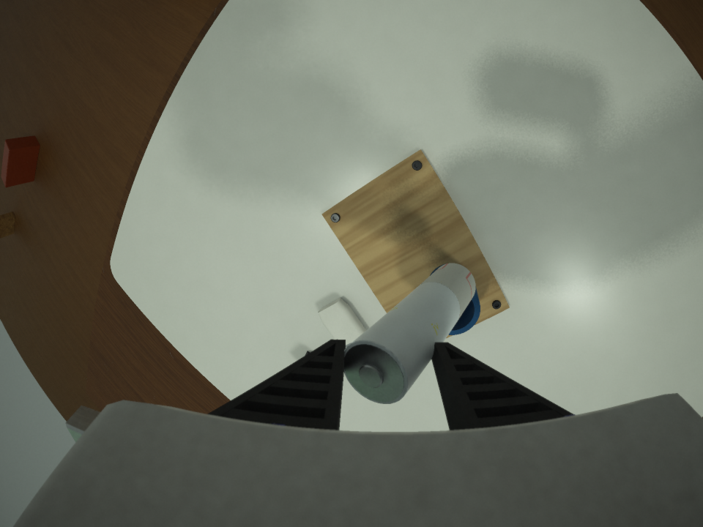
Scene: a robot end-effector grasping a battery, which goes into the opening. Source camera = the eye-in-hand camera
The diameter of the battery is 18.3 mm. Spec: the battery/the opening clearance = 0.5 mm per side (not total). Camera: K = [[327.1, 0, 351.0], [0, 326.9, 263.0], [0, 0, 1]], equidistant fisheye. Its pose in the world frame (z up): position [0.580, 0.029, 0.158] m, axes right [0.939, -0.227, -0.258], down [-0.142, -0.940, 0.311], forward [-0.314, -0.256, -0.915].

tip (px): (453, 284)
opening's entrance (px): (452, 310)
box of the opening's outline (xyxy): [430, 290, 474, 330]
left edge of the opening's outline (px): (430, 312)
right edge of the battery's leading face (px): (475, 285)
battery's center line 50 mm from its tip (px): (400, 345)
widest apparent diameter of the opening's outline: 44 px
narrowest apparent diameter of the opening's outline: 40 px
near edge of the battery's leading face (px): (452, 262)
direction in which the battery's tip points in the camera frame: [0.55, -0.27, 0.79]
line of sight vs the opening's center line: 26°
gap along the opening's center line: 4.3 mm
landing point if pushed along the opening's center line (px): (453, 280)
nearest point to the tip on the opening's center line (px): (452, 315)
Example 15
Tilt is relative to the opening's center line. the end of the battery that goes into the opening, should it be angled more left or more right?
left
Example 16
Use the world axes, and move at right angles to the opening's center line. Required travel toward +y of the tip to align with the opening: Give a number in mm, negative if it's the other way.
-13.5
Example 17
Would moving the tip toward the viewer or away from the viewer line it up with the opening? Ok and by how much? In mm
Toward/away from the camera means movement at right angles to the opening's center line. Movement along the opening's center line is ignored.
away, 13.6 mm
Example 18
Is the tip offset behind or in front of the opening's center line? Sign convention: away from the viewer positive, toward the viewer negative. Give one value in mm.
-13.6
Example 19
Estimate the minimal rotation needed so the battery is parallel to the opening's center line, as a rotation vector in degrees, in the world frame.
[4, 18, 0]
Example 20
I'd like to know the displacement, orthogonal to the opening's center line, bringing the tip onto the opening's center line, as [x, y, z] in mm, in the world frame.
[-2.2, -13.5, 0.0]
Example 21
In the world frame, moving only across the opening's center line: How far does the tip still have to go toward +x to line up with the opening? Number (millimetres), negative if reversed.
-2.2
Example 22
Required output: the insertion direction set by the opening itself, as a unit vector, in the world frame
[0.00, 0.00, -1.00]
